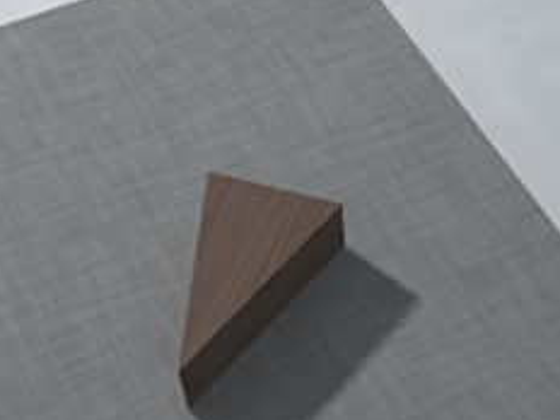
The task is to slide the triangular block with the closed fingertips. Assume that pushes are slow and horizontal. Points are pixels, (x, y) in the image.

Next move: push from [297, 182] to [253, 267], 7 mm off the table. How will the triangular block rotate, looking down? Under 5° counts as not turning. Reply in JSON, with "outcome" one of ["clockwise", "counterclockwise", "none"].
{"outcome": "none"}
